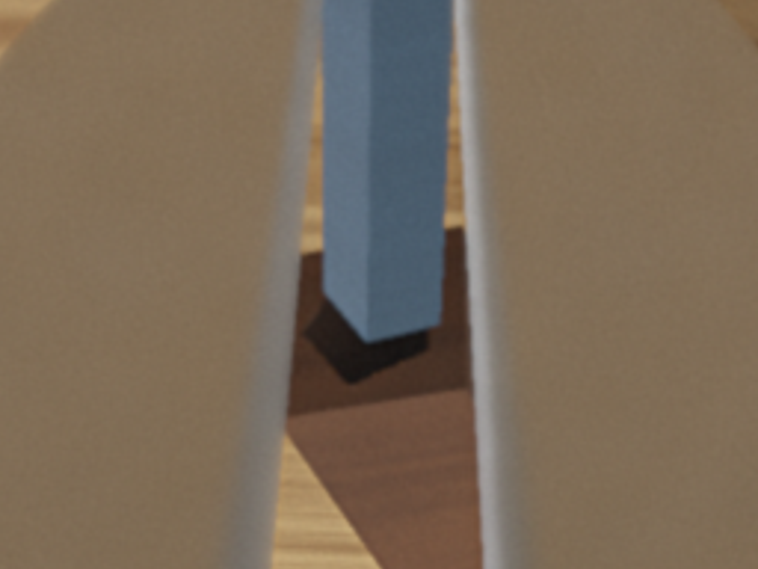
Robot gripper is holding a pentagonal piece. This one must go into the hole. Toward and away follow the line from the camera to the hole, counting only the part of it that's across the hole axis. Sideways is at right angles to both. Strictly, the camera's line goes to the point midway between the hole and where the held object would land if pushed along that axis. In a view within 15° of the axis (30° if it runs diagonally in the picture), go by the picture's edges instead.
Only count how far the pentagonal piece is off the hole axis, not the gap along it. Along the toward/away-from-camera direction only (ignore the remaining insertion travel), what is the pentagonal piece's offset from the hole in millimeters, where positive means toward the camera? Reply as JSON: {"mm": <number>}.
{"mm": 2.5}

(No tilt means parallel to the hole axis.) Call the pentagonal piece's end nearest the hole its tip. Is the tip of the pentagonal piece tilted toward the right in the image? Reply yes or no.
no

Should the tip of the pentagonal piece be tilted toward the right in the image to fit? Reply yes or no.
yes

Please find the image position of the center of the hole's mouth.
(370, 320)

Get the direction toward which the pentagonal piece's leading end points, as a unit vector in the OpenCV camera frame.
[0.00, 0.72, 0.69]

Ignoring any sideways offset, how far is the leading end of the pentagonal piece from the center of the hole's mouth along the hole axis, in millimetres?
4.6 mm

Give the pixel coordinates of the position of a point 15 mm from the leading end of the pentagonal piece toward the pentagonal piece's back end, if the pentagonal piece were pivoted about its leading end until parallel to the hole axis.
(315, 174)

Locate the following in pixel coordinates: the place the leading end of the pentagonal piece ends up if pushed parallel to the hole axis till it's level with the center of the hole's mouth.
(408, 331)
